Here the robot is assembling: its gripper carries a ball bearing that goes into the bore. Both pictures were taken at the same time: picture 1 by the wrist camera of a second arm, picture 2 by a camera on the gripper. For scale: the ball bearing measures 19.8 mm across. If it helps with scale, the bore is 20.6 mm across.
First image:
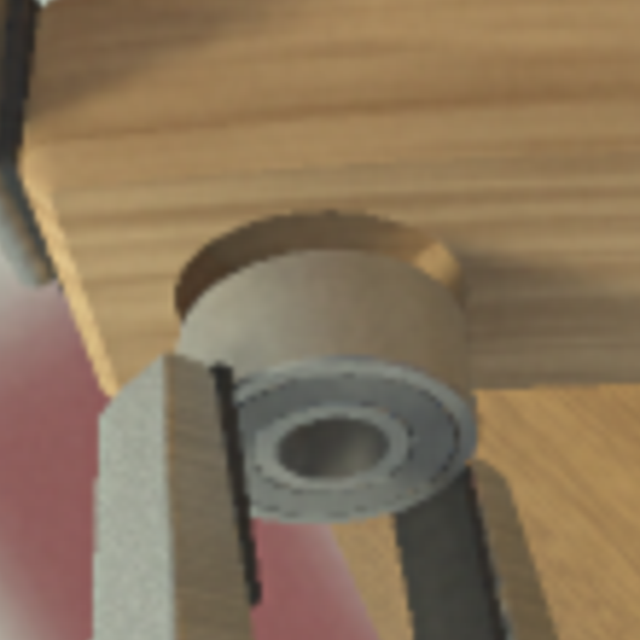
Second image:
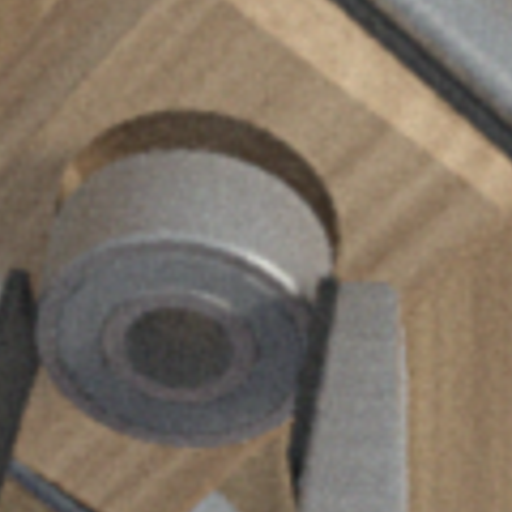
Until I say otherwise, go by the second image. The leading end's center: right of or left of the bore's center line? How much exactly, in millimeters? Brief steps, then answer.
Leading end at [190, 261], bore at [196, 232]
Gap along the axis ≈ 3.6 mm
Pushed straight in, it lands at [196, 231]
Its miss has a component of 0.0 px left
Scale that way ≈ 14.03 px/mm
Offset = 0.0 / 14.03 = 0.0 mm
Answer: 0.0 mm
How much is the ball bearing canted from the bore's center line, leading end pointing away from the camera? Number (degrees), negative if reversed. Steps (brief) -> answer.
Leading end at [190, 261]
10 mm back along its center line: [176, 360]
If it were straight, that would be at [173, 350]
The difference has a component of 10.4 px away from the camera
At about 11.67 px/mm, that's 10.4 / 11.67 = 0.9 mm
Its rear end leans asin(0.9 / 10) = 5° that way, so its leading end points towards the camera
Answer: -5
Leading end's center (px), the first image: [321, 343]
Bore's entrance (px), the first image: [321, 300]
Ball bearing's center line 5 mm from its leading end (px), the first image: [327, 402]
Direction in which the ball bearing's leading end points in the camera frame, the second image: [-0.08, -0.55, 0.83]
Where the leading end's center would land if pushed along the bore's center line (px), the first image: [320, 300]
